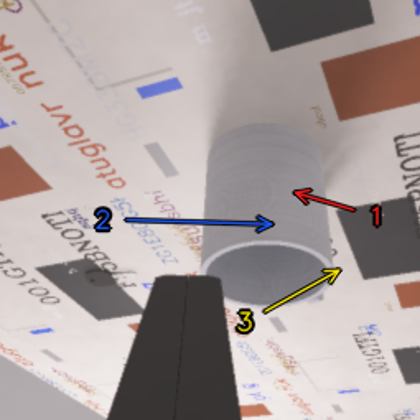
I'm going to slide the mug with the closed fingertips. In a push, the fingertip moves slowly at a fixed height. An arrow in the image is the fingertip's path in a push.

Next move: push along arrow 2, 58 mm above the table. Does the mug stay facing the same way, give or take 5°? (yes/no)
no
